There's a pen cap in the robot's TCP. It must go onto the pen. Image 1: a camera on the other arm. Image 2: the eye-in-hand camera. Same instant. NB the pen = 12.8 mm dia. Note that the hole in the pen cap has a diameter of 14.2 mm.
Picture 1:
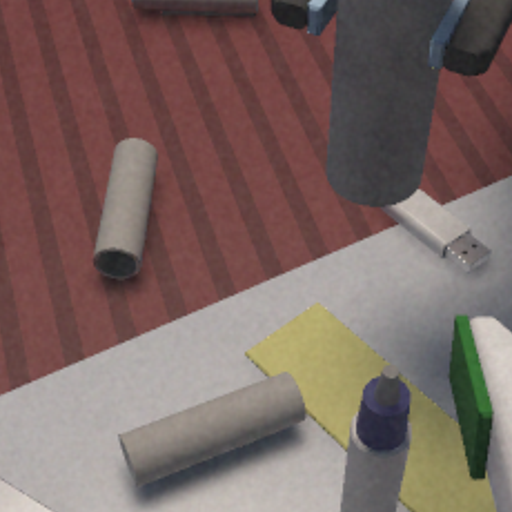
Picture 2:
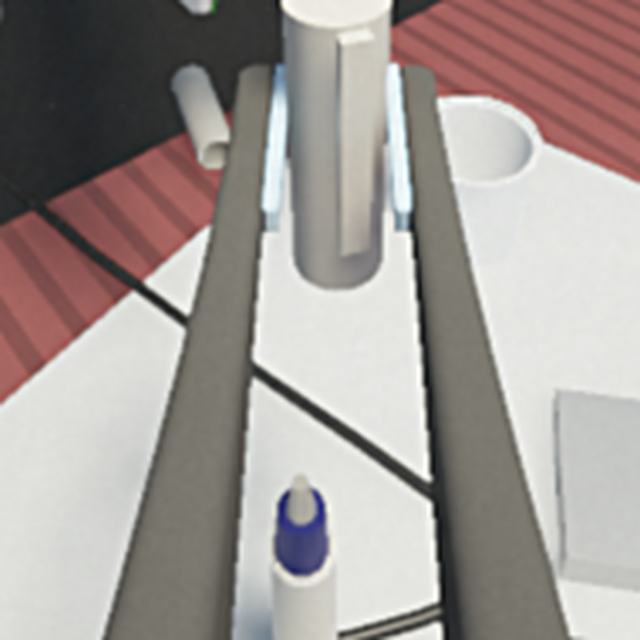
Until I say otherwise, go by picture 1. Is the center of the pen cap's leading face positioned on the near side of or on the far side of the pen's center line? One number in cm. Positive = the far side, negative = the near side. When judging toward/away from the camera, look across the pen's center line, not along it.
-0.23
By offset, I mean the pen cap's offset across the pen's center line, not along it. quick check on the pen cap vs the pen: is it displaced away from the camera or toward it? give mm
toward the camera, 2.3 mm
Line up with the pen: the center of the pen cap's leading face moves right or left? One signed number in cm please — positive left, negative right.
-0.89
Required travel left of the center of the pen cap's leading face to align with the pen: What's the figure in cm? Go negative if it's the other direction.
-0.89
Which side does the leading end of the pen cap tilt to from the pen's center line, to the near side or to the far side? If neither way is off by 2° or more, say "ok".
ok
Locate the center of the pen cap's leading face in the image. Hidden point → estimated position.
[373, 173]
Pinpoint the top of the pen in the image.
[390, 371]
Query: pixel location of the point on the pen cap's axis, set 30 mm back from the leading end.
[390, 35]
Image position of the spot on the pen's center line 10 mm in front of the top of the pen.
[395, 345]
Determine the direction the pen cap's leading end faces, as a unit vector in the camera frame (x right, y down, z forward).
[-0.02, 0.62, 0.78]
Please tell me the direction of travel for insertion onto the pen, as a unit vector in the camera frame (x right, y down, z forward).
[-0.02, 0.62, 0.78]
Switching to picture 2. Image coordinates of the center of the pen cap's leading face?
[337, 256]
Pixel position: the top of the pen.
[300, 482]
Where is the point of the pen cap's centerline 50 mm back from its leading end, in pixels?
[336, 37]
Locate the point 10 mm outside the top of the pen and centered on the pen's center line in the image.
[299, 453]
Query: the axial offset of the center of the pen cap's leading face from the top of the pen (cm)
6.32 cm
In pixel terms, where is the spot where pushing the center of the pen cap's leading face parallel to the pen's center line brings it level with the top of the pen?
[337, 462]
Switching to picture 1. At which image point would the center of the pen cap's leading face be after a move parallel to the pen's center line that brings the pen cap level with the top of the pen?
[351, 373]
